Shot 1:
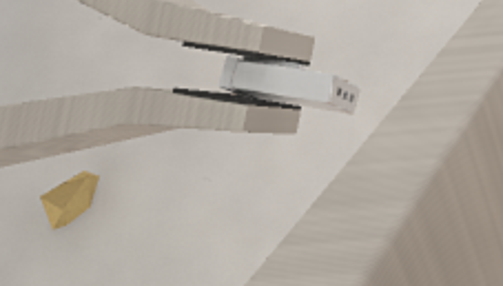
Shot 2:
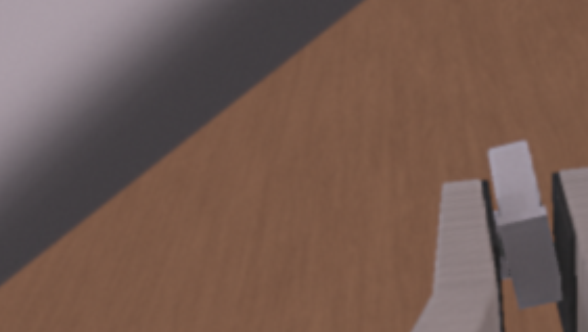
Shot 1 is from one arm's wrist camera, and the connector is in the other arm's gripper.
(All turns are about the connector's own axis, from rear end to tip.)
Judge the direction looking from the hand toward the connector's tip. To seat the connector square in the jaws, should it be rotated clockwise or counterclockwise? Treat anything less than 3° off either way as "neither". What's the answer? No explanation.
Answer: clockwise

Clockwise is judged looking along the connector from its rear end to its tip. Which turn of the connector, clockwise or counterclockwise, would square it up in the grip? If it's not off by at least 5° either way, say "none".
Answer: clockwise

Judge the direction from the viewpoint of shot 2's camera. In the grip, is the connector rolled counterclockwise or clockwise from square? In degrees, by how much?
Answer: 9° counterclockwise
